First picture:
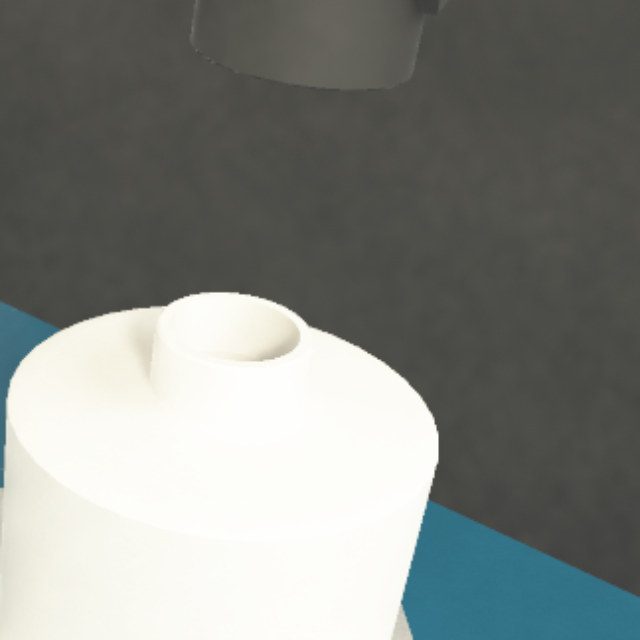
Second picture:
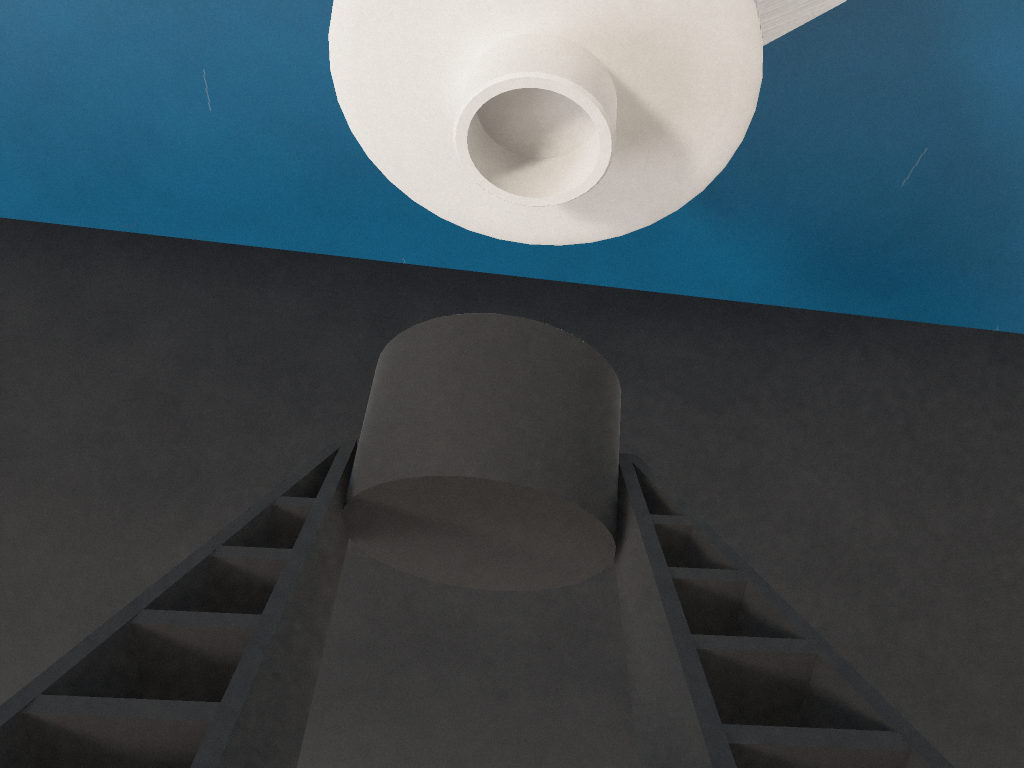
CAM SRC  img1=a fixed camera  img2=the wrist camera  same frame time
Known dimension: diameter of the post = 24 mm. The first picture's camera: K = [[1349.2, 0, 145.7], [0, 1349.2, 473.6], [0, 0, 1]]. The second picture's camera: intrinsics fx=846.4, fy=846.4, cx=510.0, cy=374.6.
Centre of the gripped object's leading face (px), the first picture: (300, 56)
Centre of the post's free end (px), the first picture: (235, 328)
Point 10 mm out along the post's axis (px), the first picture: (244, 268)
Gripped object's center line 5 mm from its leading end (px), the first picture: (307, 18)
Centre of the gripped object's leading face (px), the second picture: (498, 388)
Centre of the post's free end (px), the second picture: (533, 146)
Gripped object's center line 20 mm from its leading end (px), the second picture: (478, 537)
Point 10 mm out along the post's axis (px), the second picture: (526, 191)
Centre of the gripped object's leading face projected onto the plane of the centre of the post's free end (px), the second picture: (527, 179)
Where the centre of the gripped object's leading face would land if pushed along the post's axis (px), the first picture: (260, 315)
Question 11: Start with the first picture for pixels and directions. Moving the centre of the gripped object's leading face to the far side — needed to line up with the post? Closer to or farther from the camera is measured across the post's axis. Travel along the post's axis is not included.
No
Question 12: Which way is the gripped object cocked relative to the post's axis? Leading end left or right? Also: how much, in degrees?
Left, 1.2°
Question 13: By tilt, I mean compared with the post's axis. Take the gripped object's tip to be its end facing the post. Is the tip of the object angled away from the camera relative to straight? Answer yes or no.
no
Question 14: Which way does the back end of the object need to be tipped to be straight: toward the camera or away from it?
The back end needs to be tipped toward the camera.
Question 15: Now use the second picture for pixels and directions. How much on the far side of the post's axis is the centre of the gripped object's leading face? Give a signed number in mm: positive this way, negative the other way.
6.3
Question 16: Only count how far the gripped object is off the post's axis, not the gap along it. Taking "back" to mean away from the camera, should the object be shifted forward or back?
forward
